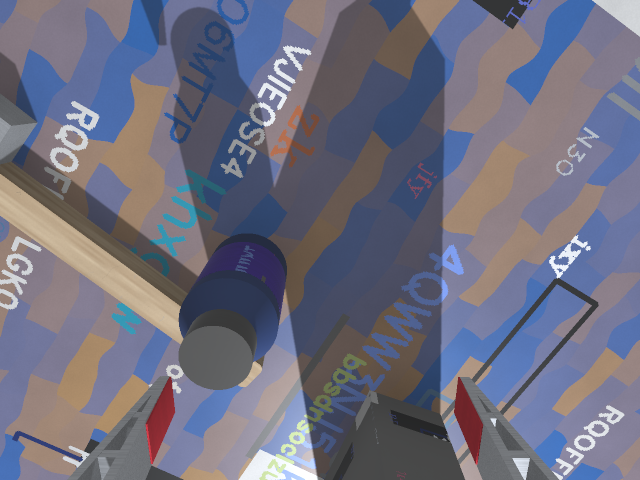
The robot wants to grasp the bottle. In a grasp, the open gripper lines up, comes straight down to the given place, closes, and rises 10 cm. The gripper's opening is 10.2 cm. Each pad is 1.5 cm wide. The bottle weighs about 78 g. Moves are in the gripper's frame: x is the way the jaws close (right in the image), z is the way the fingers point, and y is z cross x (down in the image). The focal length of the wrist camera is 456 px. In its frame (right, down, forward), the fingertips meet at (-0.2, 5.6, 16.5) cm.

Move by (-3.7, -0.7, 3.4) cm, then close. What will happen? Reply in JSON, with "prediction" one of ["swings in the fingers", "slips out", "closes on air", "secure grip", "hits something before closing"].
{"prediction": "secure grip"}

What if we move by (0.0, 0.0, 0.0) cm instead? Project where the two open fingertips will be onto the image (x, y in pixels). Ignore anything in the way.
(172, 394) and (454, 395)

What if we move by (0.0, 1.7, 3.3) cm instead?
(199, 378) and (430, 379)

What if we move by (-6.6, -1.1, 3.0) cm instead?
(32, 325) and (279, 326)

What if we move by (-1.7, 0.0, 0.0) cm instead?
(126, 394) and (409, 395)

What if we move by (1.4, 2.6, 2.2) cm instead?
(226, 414) and (466, 414)

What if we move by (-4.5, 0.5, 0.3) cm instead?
(56, 400) and (332, 400)

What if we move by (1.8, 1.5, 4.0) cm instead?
(241, 365) and (465, 366)

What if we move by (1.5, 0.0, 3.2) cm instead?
(230, 346) and (468, 347)
